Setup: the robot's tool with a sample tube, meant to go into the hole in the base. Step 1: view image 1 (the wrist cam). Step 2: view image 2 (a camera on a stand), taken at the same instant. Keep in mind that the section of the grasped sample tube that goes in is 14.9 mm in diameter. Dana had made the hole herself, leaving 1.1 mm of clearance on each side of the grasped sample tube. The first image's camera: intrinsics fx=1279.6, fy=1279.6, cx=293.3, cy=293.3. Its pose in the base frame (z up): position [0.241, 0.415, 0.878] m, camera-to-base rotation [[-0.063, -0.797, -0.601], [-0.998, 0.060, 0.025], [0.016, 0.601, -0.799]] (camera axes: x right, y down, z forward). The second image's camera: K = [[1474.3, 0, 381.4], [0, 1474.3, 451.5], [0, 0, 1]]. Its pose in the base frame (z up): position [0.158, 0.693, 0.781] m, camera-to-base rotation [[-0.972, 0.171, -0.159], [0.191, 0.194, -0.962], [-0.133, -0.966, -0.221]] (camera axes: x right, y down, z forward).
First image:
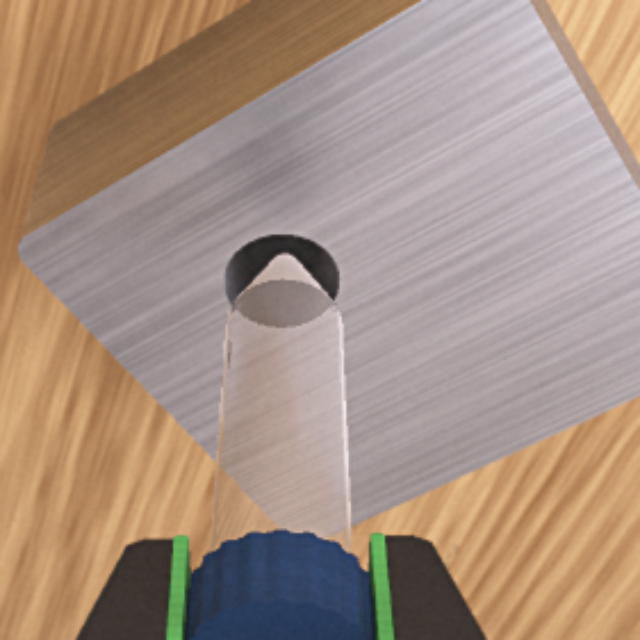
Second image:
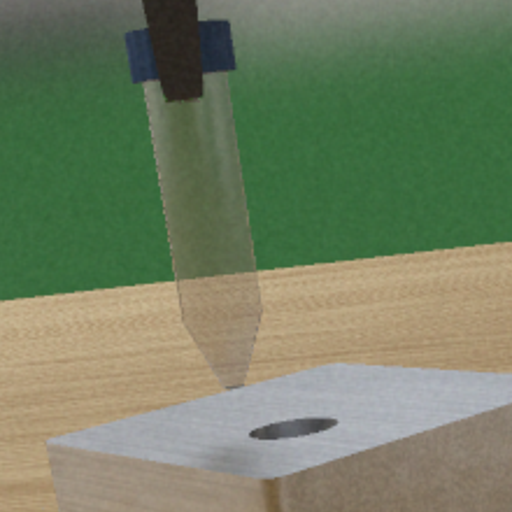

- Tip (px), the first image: (285, 265)
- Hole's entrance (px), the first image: (281, 282)
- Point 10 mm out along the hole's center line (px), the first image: (282, 324)
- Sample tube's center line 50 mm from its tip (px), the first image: (281, 541)
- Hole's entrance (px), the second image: (293, 428)
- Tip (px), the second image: (233, 387)
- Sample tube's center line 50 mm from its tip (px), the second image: (190, 115)
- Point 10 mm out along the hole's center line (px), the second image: (285, 376)
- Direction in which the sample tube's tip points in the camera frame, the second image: [0.13, 0.96, 0.24]
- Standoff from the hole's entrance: 9.4 mm
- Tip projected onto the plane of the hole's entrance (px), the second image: (241, 436)
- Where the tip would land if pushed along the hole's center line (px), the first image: (284, 226)
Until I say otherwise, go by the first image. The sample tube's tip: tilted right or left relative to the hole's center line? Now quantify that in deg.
Right, 1°
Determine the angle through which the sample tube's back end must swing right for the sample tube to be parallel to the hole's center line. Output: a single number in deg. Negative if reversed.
1
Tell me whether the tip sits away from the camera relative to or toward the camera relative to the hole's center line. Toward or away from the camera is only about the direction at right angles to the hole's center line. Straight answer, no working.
Toward
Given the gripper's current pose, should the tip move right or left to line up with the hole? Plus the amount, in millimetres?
Left, 0.5 mm
